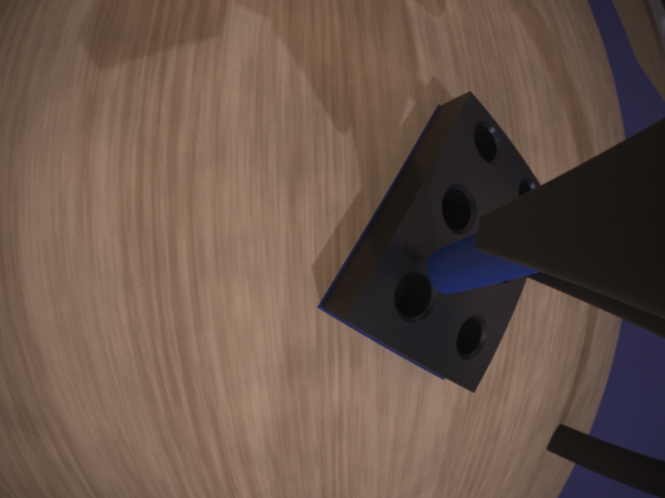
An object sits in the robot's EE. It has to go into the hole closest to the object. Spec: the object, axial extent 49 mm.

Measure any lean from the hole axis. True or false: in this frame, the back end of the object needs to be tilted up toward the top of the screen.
False

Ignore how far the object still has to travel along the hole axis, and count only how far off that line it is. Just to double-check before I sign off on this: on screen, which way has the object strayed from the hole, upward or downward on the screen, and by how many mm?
Upward, 10.6 mm

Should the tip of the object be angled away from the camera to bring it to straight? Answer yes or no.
no

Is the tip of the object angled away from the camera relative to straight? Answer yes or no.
yes

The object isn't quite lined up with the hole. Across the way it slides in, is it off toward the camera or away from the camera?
away

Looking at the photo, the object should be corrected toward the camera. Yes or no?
Yes
